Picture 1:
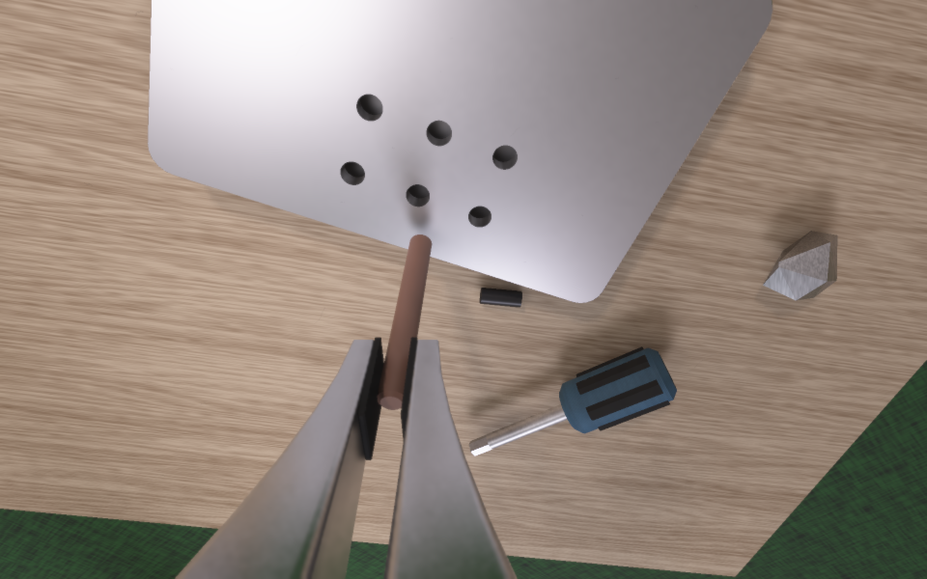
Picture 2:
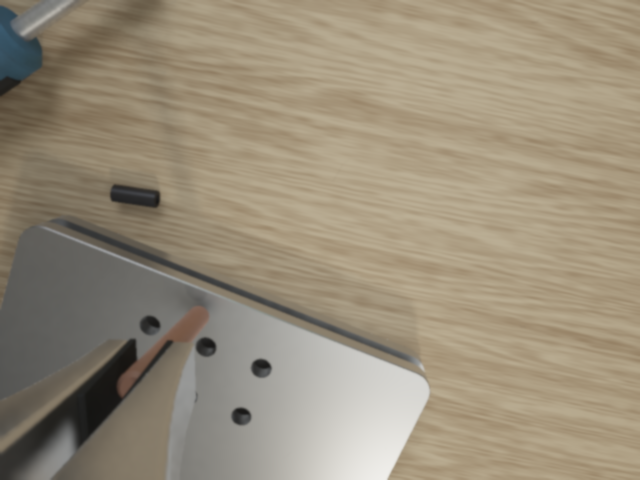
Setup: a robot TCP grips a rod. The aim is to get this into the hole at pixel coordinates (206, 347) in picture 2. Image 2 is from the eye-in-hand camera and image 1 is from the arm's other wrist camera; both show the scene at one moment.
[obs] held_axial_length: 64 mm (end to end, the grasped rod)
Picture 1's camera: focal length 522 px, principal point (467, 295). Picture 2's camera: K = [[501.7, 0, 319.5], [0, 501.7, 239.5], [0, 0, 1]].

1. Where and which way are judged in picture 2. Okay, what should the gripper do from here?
Swing the rod's rear end 3 deg left and 8 deg down in the image, pivoting on its tip. Shift the rod 14.1 mm down in the image. Then push it straight in.
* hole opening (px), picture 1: (417, 195)
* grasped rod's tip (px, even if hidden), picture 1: (421, 241)
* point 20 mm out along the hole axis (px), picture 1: (412, 223)
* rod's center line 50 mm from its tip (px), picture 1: (399, 357)
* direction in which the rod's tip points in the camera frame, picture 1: [0.05, -0.67, 0.74]
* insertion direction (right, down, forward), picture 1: [0.00, -0.56, 0.83]
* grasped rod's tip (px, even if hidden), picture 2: (199, 315)
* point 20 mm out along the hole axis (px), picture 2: (190, 374)
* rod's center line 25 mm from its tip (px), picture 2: (180, 336)
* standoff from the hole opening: 4.9 mm
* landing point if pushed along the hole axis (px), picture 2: (203, 310)
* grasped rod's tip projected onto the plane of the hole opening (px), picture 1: (422, 234)
